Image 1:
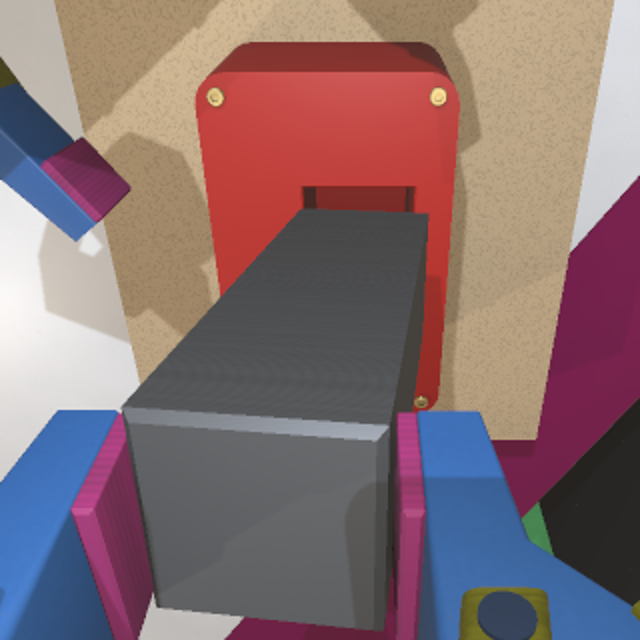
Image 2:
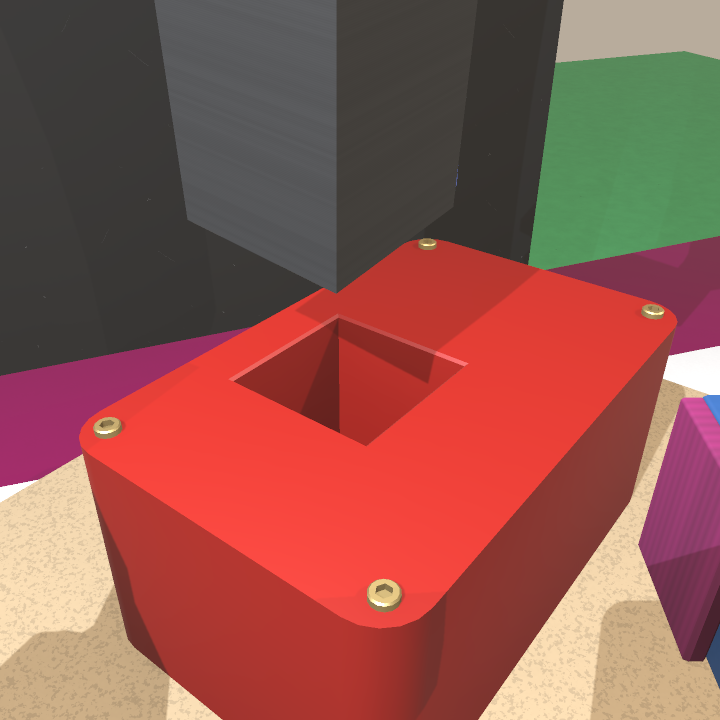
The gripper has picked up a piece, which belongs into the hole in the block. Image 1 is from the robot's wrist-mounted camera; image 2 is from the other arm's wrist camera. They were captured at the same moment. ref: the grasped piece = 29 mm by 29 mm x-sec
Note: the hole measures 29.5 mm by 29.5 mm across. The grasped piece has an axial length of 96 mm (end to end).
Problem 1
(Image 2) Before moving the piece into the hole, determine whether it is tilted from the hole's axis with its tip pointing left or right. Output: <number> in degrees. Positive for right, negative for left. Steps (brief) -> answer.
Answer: Tip at (322, 220)
30 mm back along its center line: (320, 18)
If it were straight, that would be at (318, 8)
The difference has a component of 2.5 px right
At about 7.61 px/mm, that's 2.5 / 7.61 = 0.3 mm
Its back end leans asin(0.3 / 30) = 1° that way, so its tip points left
Answer: -1

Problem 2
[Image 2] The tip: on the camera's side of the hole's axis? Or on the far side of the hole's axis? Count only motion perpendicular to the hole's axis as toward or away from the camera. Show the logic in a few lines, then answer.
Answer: Image 2: tip at (322, 220), hole at (350, 371)
Image 1: tip at (364, 271), hole at (359, 240)
Let g be the gap along the axis, d the offset away from image 2's camera, and s the offset to the right in image 2
s ≈ -4.3 mm
In image 2 it looks 23.5 mm out along the axis: 0.84 g + 0.54 d + 0.01 s = 23.5
In image 1 it looks 1.5 mm across the axis (right is positive): 0.66 d - 0.75 s = 1.5
Solving: g = 29.7 mm, d = -2.6 mm
Answer: camera's side

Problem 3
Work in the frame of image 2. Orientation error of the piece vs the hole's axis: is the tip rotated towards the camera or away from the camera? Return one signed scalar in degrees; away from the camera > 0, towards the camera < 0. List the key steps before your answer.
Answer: If it were straight, the piece would be seen about 68° from end-on
It's seen about 58° from end-on
Its back end leans 68 - 58 = 10° towards the camera, so its tip points away from the camera
Answer: +10
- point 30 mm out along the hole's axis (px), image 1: (357, 289)
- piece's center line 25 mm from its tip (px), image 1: (349, 308)
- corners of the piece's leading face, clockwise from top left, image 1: (307, 212), (423, 216), (418, 326), (310, 320)
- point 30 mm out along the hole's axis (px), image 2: (350, 211)
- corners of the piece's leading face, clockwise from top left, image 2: (199, 226), (313, 161), (441, 214), (335, 293)
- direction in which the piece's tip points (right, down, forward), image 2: [-0.02, 0.74, 0.68]
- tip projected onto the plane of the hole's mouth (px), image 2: (326, 379)
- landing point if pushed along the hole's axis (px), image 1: (365, 224)
